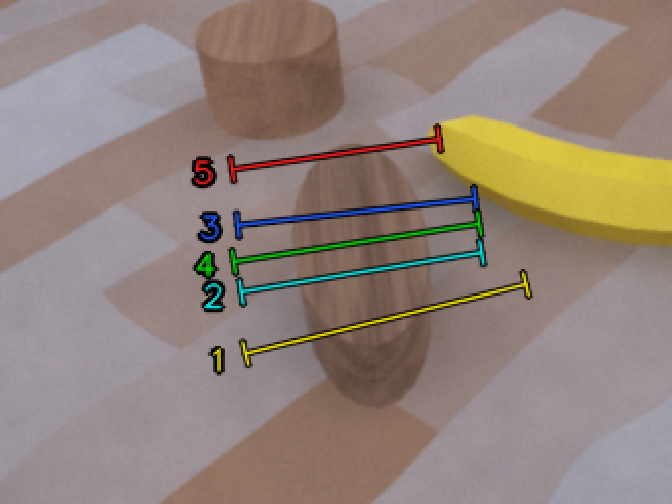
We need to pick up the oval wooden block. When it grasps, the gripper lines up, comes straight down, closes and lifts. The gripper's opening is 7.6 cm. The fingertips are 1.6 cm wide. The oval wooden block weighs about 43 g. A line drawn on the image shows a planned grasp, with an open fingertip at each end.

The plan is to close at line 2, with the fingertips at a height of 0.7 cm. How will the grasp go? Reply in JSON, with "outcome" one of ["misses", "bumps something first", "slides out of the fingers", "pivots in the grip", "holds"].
{"outcome": "holds"}
